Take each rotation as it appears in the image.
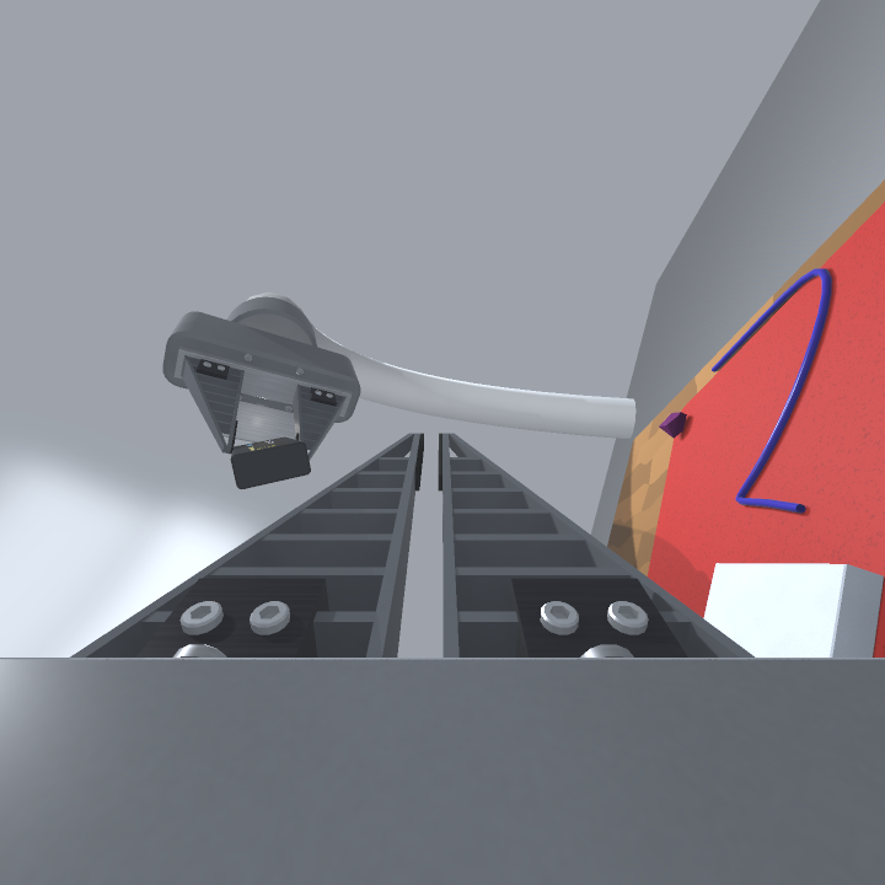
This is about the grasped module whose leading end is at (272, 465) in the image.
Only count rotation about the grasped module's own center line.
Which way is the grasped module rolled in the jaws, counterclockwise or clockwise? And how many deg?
23.4 degrees counterclockwise
